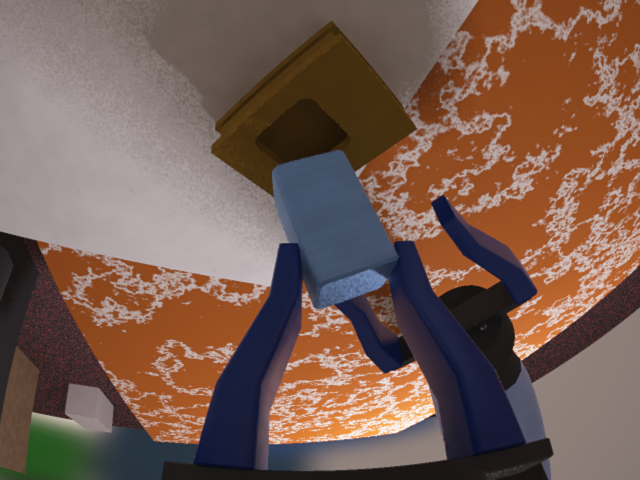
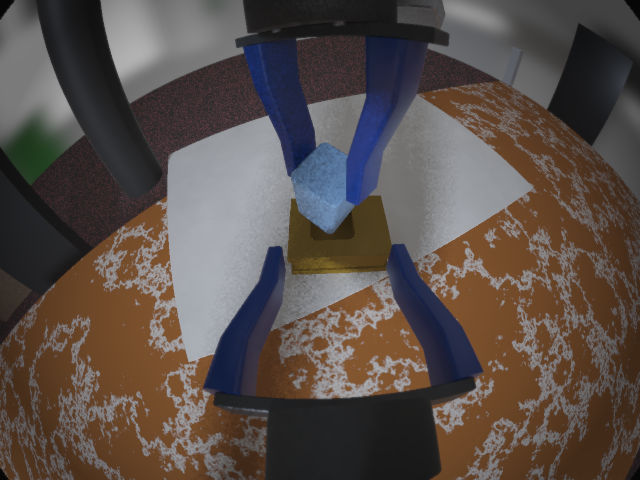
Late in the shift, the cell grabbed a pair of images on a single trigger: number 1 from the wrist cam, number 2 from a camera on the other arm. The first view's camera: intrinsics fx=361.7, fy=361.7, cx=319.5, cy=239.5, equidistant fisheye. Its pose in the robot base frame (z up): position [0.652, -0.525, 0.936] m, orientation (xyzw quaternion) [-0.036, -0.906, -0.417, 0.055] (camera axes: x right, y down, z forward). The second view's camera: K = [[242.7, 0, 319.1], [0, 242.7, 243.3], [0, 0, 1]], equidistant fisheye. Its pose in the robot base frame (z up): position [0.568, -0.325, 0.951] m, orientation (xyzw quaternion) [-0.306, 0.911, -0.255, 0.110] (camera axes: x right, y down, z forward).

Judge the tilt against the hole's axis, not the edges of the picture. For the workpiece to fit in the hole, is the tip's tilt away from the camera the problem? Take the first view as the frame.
No
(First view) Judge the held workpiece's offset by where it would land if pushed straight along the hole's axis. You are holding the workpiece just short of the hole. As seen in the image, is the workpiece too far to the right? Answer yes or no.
No
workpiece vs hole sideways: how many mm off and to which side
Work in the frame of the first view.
1 mm, left
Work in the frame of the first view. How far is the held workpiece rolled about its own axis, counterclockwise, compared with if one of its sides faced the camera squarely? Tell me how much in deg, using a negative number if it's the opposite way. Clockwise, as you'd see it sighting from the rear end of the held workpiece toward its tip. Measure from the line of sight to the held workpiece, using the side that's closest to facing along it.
-15.7
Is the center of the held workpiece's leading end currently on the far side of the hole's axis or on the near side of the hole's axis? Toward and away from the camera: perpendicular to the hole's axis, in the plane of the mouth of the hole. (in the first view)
Far side
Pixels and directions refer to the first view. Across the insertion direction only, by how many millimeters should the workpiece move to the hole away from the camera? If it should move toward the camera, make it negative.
-5 mm
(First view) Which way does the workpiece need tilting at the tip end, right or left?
Right
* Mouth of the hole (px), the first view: (303, 141)
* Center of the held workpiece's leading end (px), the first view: (307, 178)
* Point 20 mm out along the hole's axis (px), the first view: (307, 166)
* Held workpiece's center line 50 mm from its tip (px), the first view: (350, 276)
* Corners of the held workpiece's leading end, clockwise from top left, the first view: (273, 166), (341, 148), (335, 189), (276, 205)
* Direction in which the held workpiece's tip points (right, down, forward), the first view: [-0.36, -0.84, 0.41]
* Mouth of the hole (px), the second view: (331, 221)
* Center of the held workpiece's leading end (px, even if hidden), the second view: (326, 207)
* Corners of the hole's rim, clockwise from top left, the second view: (310, 206), (351, 204), (355, 238), (310, 240)
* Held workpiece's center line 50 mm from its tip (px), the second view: (328, 175)
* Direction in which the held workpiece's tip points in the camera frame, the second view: [0.01, 0.22, 0.98]
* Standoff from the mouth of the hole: 22 mm
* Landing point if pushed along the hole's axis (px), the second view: (327, 224)
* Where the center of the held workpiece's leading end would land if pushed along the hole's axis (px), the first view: (302, 150)
